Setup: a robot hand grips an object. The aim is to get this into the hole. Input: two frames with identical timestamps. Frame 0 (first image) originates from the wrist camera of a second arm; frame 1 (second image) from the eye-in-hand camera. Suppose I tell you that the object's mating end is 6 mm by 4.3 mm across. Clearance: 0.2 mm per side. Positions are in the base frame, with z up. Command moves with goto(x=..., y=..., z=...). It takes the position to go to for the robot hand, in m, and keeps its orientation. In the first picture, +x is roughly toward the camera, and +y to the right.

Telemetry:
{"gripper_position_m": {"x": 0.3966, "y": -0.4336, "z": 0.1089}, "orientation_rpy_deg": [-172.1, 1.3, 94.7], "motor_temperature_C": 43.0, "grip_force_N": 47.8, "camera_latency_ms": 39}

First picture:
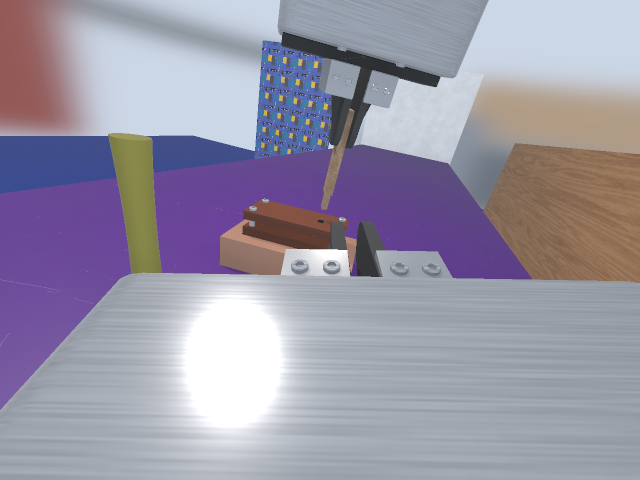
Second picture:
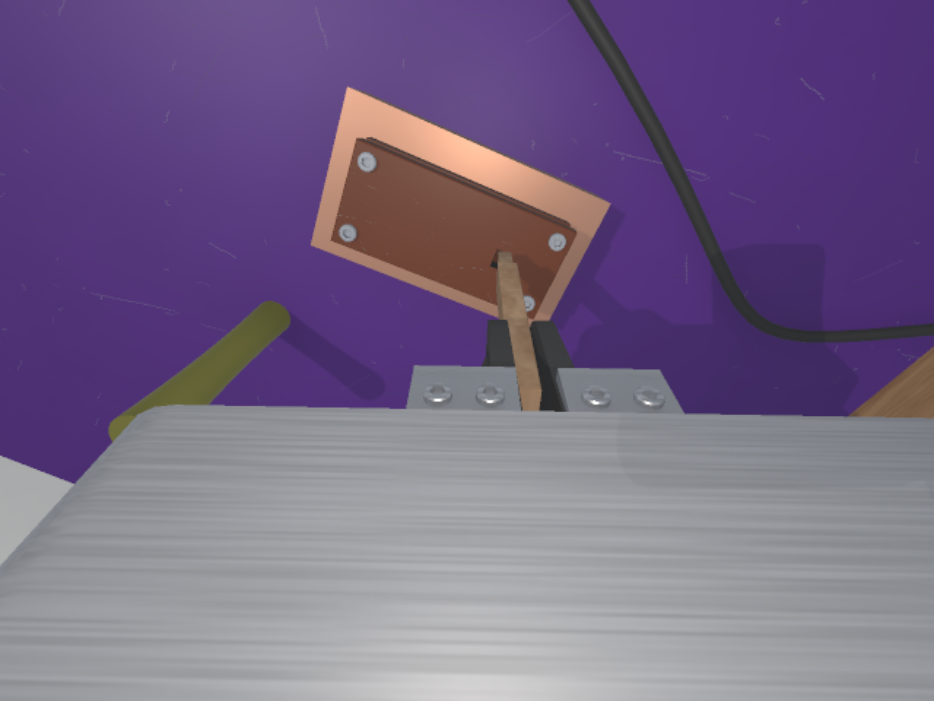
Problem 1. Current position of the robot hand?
{"x": 0.3966, "y": -0.4336, "z": 0.1089}
